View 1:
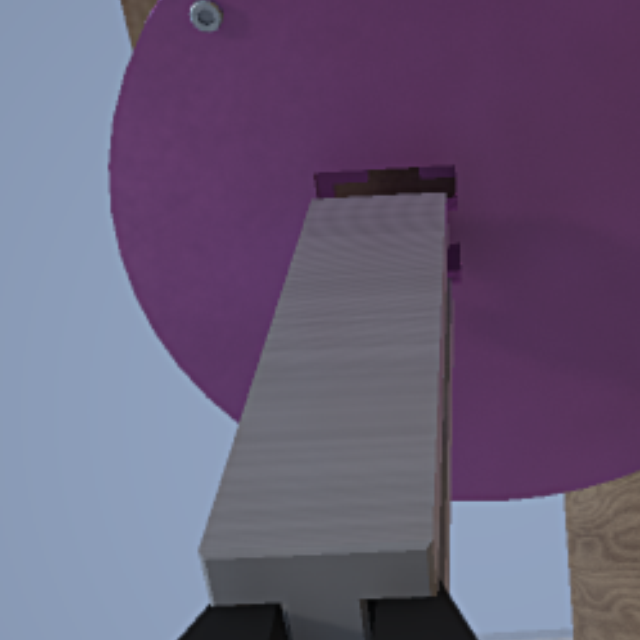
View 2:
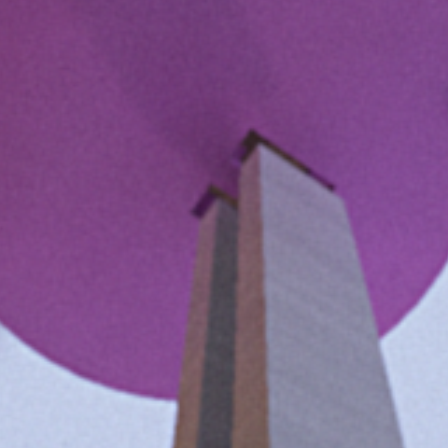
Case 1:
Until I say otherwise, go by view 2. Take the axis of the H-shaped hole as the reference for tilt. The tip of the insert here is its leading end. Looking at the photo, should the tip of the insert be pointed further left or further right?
It should be pointed further left.

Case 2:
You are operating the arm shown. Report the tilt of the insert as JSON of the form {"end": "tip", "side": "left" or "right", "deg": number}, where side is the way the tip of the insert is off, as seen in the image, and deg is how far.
{"end": "tip", "side": "right", "deg": 5.7}

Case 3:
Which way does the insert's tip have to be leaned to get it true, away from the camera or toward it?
Away

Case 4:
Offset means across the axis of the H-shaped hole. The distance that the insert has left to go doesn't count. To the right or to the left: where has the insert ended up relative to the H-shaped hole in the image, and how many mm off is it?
To the right, 1.3 mm

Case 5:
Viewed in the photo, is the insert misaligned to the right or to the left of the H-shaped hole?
Right
